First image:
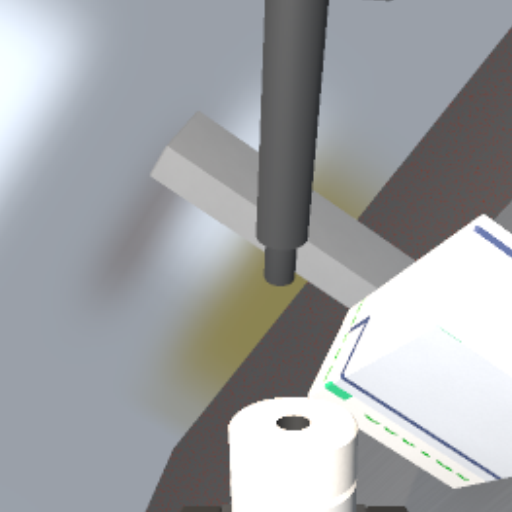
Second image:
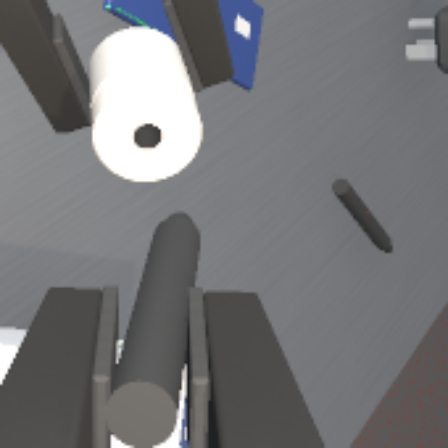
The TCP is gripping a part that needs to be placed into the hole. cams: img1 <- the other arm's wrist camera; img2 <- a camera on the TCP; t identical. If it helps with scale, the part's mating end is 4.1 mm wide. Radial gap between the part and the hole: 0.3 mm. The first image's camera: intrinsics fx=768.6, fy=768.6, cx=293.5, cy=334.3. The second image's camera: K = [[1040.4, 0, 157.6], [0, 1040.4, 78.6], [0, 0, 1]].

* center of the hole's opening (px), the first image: [293, 422]
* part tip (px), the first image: [279, 277]
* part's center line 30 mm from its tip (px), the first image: [293, 50]
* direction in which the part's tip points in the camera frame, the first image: [-0.06, 0.77, 0.63]
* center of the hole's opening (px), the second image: [147, 136]
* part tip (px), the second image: [179, 225]
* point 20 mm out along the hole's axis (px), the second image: [158, 207]
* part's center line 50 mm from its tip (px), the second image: [147, 385]
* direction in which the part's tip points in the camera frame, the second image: [0.08, -0.17, 0.98]
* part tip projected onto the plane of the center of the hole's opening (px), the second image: [167, 156]
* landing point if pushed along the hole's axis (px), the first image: [280, 408]

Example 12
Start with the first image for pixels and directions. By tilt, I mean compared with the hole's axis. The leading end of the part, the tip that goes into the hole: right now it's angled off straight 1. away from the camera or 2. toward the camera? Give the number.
1

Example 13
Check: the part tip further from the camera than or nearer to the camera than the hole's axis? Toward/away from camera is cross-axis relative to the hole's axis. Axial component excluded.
further

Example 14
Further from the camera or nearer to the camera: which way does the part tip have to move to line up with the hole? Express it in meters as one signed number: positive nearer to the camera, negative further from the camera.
+0.0047

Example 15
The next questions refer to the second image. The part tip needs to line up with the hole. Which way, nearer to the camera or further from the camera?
nearer

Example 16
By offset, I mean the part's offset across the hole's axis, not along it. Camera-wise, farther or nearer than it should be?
Farther
